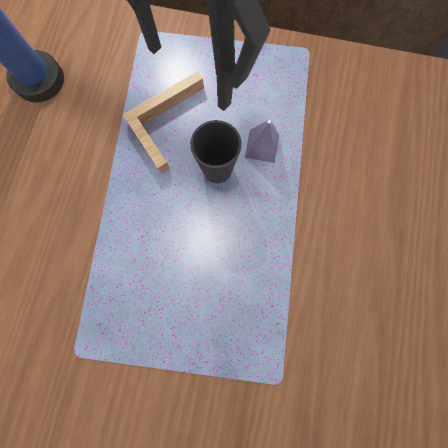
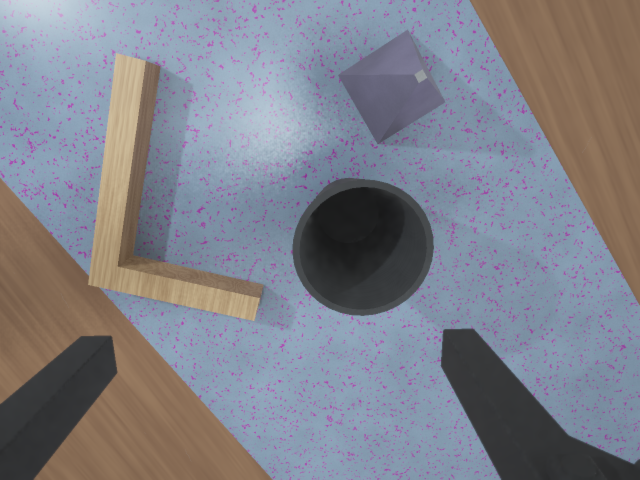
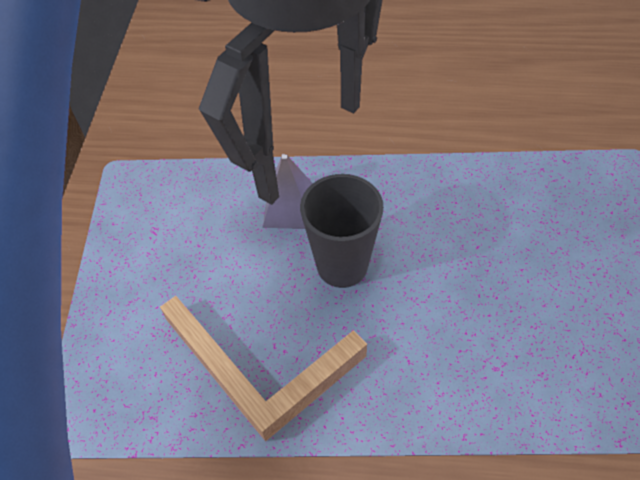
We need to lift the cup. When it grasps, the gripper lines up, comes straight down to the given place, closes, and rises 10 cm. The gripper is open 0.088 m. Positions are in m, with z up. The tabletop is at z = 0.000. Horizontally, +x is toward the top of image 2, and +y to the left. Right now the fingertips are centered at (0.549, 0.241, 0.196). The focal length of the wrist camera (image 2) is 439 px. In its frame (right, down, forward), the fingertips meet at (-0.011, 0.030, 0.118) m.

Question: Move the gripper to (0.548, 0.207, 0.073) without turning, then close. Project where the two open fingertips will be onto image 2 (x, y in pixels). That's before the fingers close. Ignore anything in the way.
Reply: (277, 240) and (439, 237)

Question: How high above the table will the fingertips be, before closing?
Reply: 0.073 m

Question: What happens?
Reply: It's held firmly, and lifts cleanly.
